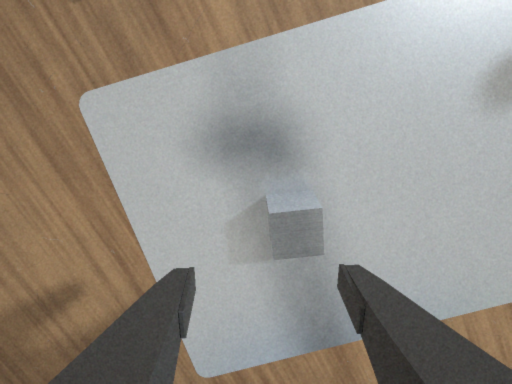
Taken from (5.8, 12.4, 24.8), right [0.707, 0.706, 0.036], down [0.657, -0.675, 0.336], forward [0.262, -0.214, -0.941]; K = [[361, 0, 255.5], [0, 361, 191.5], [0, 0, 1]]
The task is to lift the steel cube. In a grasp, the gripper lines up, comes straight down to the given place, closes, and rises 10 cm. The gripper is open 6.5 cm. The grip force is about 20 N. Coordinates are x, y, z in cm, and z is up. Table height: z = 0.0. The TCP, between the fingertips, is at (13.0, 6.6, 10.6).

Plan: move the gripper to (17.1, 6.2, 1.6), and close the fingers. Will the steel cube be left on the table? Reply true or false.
false

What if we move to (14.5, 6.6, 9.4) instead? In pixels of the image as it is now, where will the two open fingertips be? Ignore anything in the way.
(220, 281) and (350, 278)

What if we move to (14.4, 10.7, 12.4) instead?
(286, 259) and (449, 256)

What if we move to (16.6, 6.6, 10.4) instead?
(251, 319) and (383, 316)

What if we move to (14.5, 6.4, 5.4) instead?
(221, 246) and (328, 244)
